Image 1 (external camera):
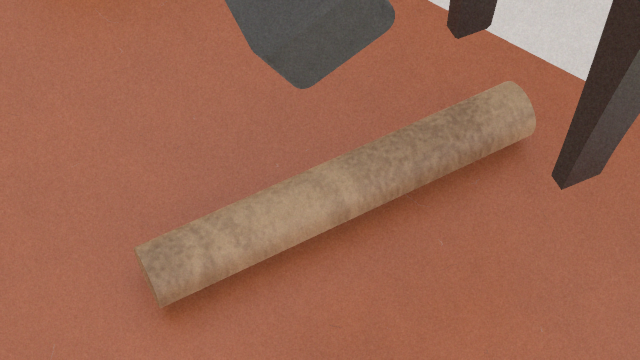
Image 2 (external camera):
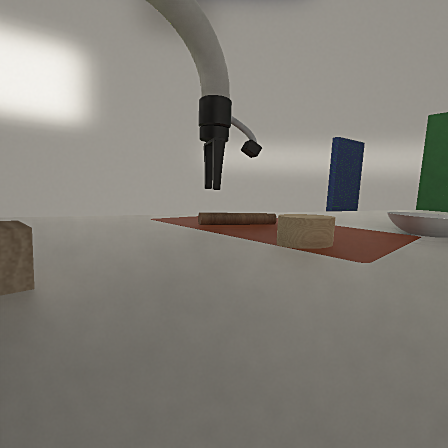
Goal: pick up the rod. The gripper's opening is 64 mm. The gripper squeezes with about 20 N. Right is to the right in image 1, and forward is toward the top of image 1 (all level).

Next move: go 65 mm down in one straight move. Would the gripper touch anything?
Yes
